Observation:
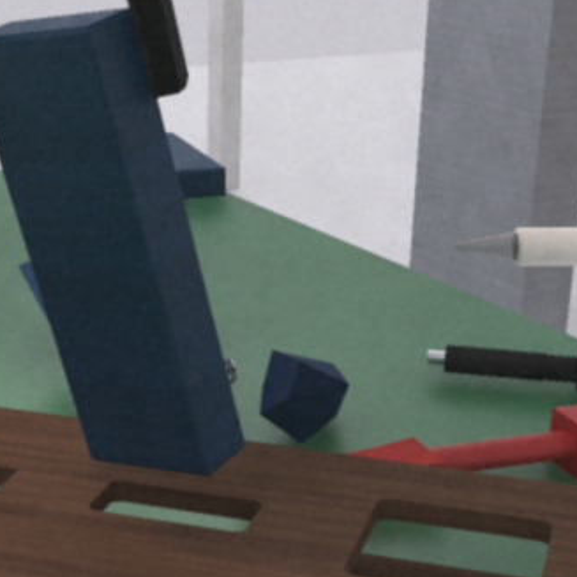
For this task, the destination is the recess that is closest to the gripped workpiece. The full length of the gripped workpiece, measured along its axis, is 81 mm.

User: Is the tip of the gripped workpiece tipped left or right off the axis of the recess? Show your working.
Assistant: Tip at (168, 455)
50 mm back along its center line: (96, 201)
If it were straight, that would be at (168, 191)
The difference has a component of 71.9 px left
At about 5.79 px/mm, that's 71.9 / 5.79 = 12.4 mm
Its tail end leans asin(12.4 / 50) = 14° that way, so its tip points right
Answer: right
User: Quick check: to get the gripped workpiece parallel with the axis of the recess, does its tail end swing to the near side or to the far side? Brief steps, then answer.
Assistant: If it were straight, the gripped workpiece would be seen about 66° from end-on
It's seen about 65° from end-on
Its tail end leans 66 - 65 = 1° to the near side, so its tip points to the far side
Answer: far side
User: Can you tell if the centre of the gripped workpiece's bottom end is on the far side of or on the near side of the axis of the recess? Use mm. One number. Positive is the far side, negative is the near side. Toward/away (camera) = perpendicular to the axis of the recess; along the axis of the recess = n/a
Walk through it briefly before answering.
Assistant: Tip at (168, 455), recess at (175, 505)
Gap along the axis ≈ 12.3 mm
Pushed straight in, it lands at (167, 514)
Its miss has a component of 8.9 px to the near side
Scale that way ≈ 2.25 px/mm
Offset = 8.9 / 2.25 = 4.0 mm
Answer: -4.0
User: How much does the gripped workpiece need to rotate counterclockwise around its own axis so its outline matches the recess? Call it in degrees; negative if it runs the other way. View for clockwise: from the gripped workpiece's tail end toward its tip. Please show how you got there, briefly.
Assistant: Across its tip, its midline runs from (150, 468) to (184, 442)
Matched to the recess, that would run from (159, 468) to (176, 442)
So it's rolled about 20° clockwise
Answer: 20
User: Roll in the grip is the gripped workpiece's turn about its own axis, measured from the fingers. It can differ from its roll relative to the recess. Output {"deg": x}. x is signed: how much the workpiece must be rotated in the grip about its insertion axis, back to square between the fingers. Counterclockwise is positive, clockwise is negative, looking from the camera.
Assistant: {"deg": 21}
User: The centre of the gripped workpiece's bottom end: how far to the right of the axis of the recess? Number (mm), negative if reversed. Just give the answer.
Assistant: -1.5
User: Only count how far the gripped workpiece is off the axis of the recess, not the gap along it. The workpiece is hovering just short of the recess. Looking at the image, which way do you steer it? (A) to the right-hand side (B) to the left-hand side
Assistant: A
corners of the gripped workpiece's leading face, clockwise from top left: (96, 460), (131, 435), (242, 449), (208, 476)
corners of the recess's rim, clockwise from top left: (112, 479), (264, 501), (243, 532), (85, 508)
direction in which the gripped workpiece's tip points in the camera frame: [0.23, 0.87, 0.43]
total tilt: 15°
